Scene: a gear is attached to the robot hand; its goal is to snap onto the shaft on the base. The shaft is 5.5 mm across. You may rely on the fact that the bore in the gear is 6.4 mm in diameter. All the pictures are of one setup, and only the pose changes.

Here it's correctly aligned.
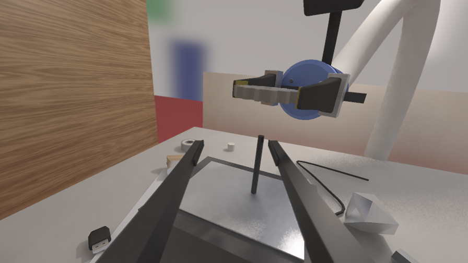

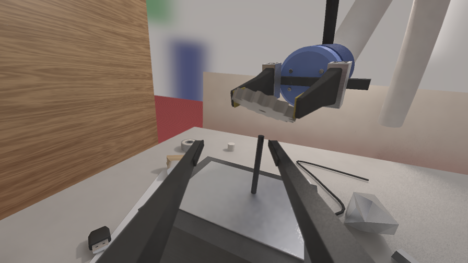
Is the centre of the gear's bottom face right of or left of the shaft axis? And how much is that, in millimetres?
Left, 1.9 mm
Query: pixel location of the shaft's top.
(261, 135)

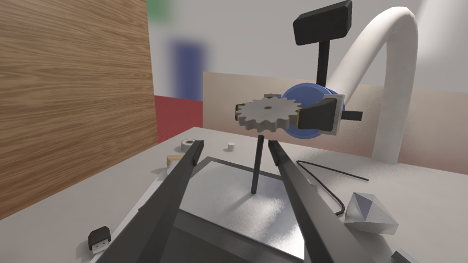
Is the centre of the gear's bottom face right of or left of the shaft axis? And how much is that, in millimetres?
Right, 3.7 mm
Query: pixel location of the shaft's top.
(261, 135)

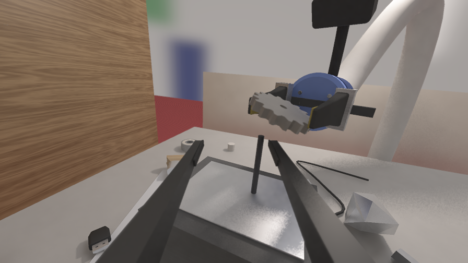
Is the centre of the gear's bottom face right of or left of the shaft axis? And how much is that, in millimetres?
Right, 11.9 mm
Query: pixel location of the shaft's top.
(261, 135)

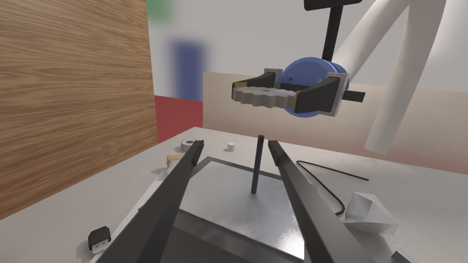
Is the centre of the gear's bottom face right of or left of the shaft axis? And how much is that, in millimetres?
Left, 0.9 mm
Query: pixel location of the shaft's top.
(261, 135)

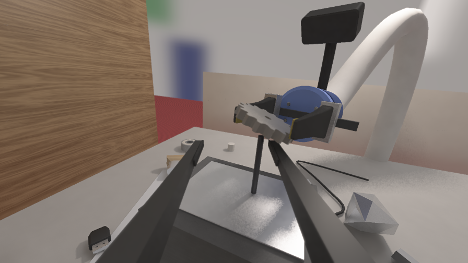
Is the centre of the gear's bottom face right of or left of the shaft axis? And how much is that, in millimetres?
Right, 0.4 mm
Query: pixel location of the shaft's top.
(261, 135)

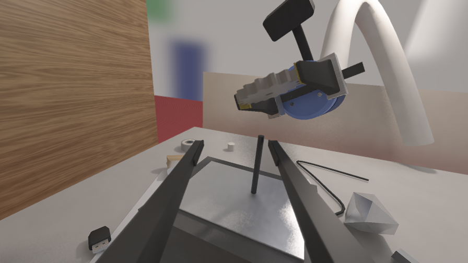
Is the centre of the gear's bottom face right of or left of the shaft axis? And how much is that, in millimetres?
Right, 1.8 mm
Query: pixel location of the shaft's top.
(261, 135)

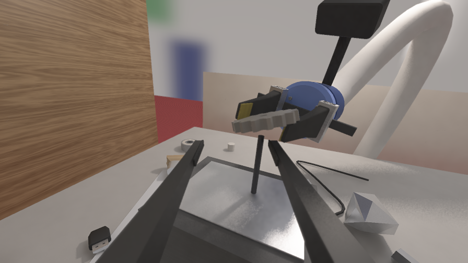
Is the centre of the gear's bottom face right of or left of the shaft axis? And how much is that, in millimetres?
Right, 1.9 mm
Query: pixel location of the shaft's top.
(261, 135)
